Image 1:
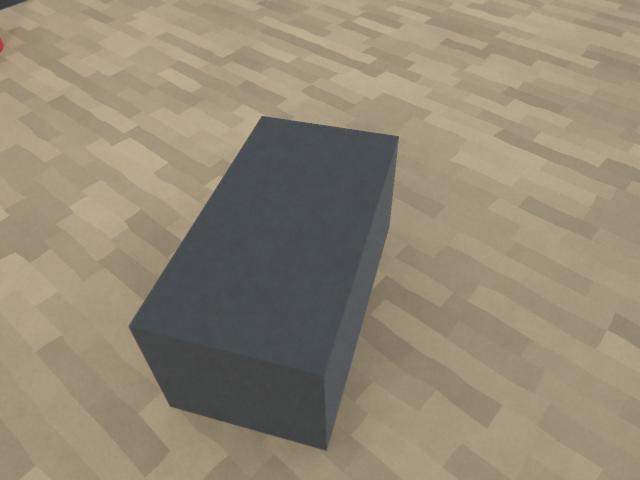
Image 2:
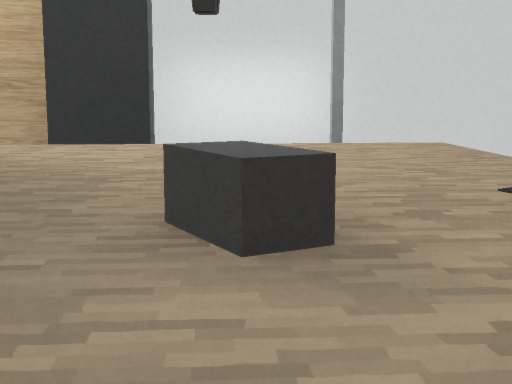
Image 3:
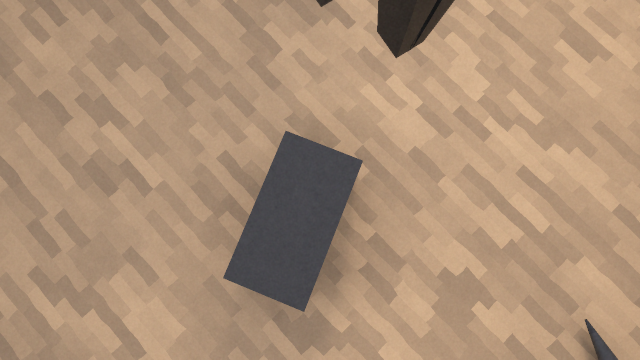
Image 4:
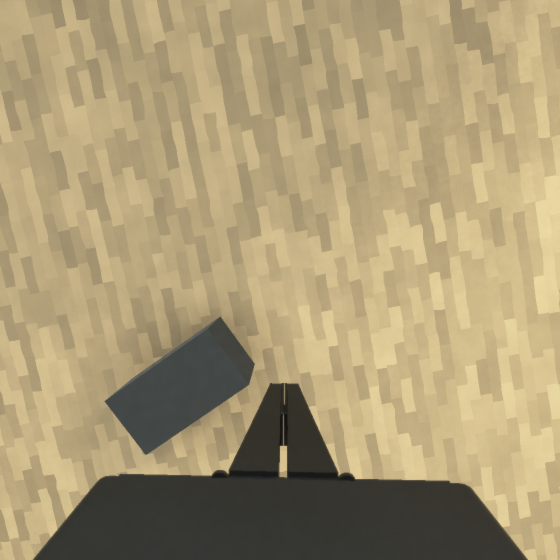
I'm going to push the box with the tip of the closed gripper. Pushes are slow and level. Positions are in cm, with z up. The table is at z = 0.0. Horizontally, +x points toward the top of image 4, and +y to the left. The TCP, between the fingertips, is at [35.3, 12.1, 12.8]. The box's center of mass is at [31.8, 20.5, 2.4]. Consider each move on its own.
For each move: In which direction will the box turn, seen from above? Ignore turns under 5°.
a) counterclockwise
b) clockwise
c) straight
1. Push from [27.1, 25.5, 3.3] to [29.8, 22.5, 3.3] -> c
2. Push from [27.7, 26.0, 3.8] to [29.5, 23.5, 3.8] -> c
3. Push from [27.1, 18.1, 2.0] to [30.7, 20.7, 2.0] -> b
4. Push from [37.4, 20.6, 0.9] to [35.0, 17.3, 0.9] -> b
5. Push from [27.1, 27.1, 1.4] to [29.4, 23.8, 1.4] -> c
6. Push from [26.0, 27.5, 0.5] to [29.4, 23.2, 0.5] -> c
